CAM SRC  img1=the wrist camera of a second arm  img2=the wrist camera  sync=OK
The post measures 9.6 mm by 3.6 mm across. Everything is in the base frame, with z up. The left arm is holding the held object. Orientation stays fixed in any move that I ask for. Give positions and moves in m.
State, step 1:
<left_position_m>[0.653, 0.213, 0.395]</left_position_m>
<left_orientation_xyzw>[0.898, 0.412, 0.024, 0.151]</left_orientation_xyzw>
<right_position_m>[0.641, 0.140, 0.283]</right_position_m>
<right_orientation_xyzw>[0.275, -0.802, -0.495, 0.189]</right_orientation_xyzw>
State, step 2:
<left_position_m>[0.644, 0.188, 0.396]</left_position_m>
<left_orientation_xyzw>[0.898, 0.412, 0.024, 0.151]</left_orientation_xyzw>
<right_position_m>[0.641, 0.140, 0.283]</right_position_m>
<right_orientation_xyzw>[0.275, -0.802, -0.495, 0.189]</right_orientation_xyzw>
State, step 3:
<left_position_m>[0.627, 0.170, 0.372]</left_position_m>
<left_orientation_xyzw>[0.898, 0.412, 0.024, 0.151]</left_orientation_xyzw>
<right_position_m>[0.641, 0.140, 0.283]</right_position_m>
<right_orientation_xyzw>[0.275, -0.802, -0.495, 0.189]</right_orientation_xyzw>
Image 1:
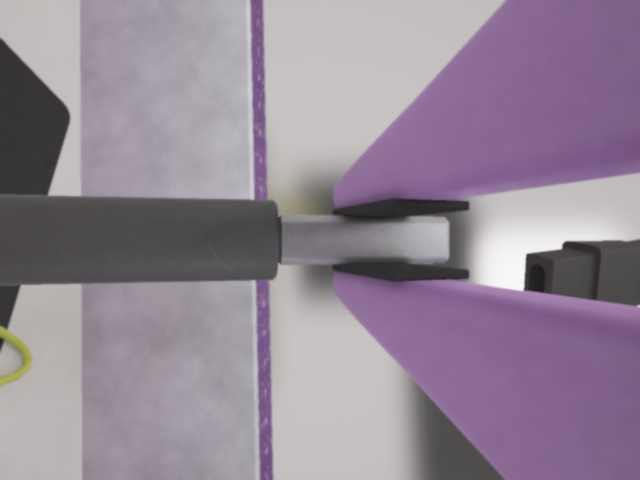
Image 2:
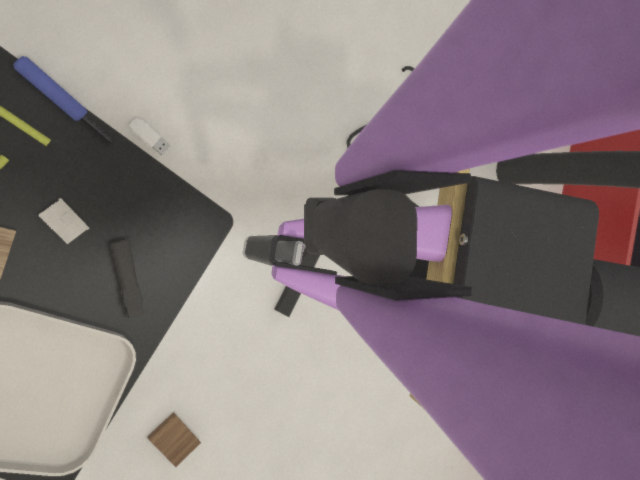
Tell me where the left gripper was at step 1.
[0.653, 0.213, 0.395]
